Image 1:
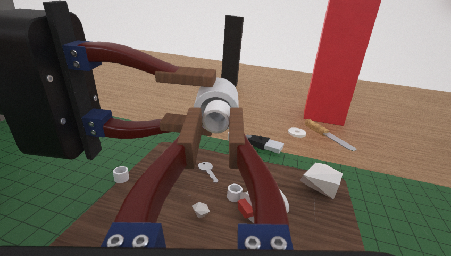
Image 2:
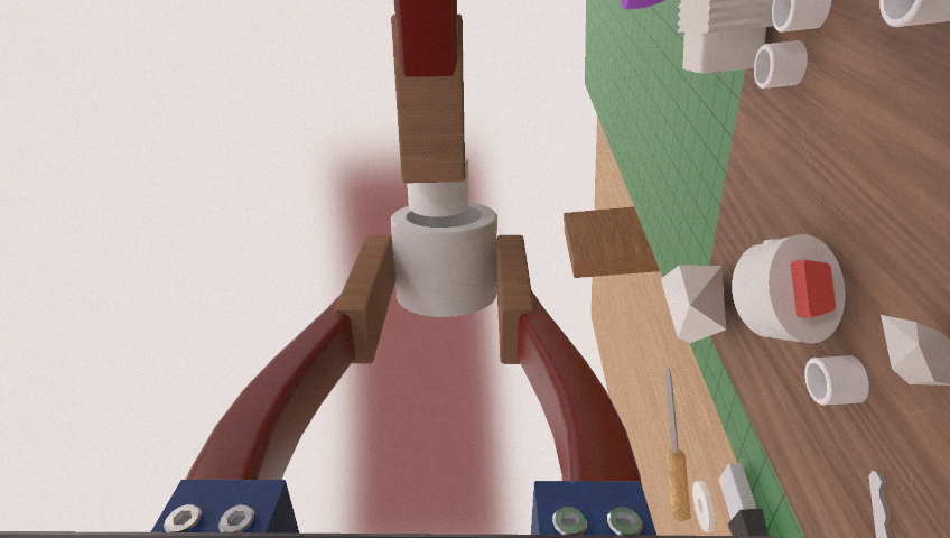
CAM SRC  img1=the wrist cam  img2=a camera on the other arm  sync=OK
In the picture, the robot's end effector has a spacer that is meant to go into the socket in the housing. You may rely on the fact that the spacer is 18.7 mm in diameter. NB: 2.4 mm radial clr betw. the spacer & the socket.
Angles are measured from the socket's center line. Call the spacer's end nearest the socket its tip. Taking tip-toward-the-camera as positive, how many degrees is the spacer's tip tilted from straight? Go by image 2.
-5 degrees

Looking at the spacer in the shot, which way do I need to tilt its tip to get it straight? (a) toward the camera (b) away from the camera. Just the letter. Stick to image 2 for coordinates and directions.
a

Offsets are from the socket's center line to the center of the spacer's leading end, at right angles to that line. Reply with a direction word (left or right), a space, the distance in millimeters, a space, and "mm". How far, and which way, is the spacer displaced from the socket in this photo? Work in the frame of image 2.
left 1 mm

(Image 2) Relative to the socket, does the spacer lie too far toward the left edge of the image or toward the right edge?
It lies too far toward the left edge.

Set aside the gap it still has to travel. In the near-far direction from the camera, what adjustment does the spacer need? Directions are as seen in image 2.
Move it nearer the camera.

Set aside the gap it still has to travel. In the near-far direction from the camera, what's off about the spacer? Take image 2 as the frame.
It's too far from the camera.
